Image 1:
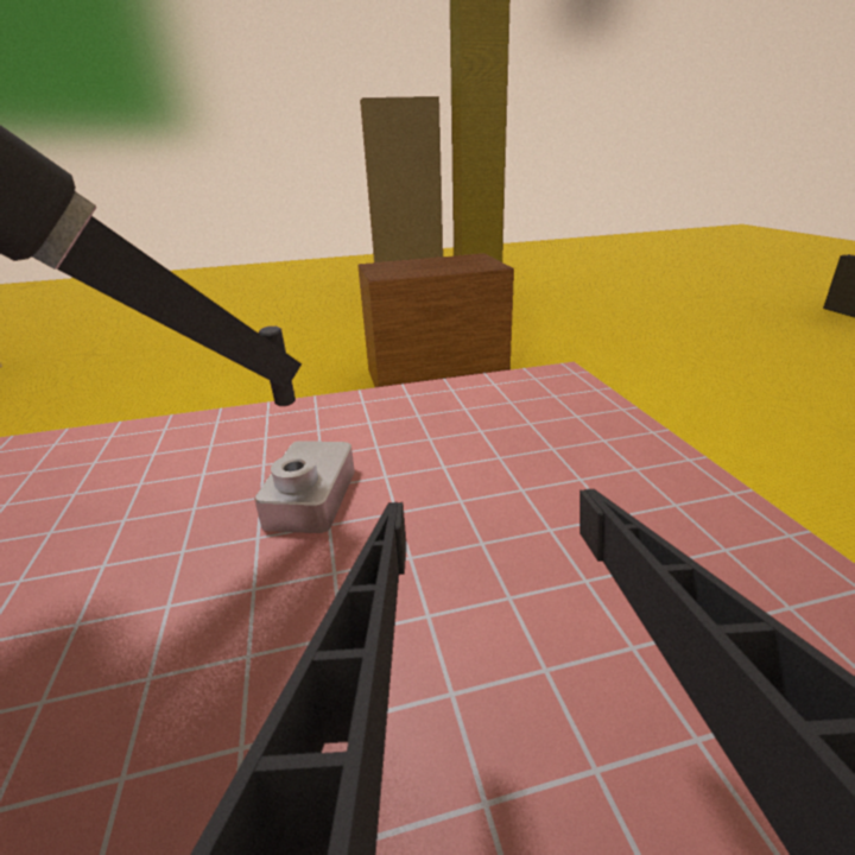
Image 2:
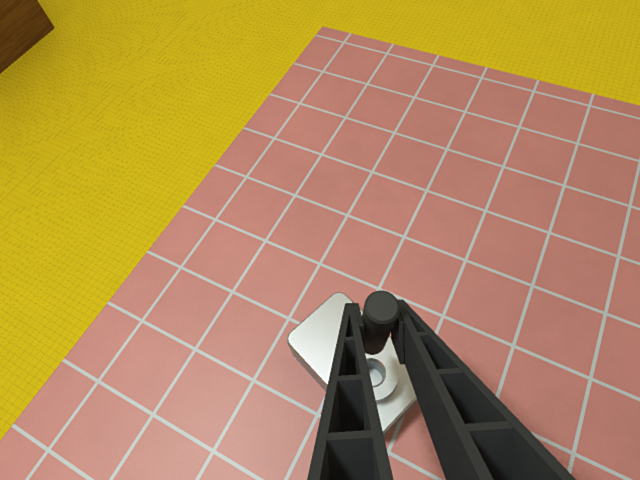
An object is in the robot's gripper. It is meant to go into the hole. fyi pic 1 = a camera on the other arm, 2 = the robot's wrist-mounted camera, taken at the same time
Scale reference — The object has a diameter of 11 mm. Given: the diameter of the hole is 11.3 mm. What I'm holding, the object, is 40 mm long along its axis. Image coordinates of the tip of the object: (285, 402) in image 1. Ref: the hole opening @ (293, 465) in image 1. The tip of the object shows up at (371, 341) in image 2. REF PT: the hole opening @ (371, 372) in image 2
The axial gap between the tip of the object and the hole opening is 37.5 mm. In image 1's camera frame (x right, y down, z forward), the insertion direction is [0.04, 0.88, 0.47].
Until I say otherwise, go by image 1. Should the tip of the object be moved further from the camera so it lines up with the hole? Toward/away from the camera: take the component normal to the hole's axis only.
no
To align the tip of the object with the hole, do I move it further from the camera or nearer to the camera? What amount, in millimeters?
nearer, 1.5 mm
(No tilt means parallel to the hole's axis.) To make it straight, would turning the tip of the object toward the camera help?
Yes
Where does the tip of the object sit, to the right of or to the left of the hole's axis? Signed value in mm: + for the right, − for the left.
2.1
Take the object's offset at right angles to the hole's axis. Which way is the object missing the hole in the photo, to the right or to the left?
It's missing it to the right.
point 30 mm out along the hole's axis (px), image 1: (284, 416)
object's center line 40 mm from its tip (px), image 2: (382, 306)
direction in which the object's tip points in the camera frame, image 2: [0.02, 0.47, 0.88]
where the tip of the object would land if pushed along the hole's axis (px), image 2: (369, 367)
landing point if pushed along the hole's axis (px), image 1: (297, 463)
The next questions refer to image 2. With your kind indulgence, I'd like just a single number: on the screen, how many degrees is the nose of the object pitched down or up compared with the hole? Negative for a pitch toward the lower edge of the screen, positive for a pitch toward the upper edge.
+3°
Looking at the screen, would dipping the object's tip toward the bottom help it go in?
Yes
